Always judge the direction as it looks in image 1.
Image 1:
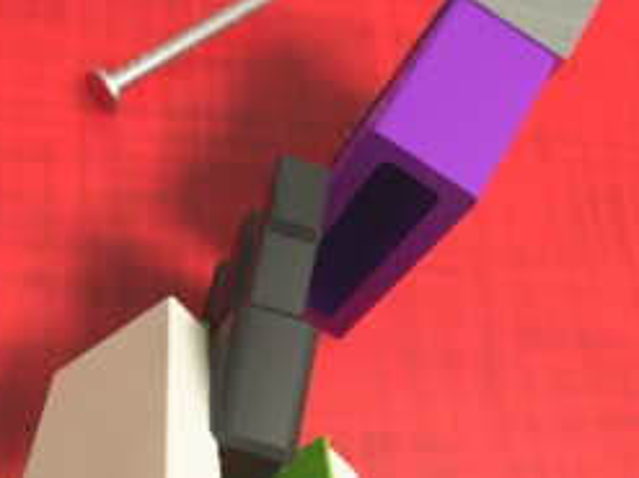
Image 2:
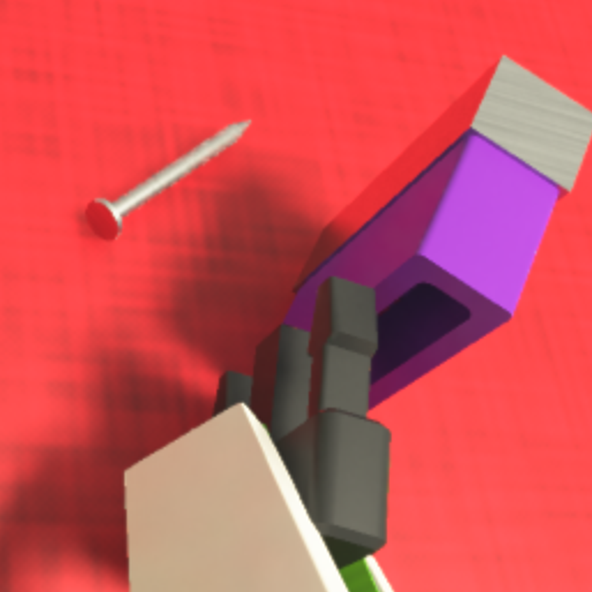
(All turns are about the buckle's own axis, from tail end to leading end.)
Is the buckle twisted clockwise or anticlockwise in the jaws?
Anticlockwise
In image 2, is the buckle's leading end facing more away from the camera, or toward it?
Away
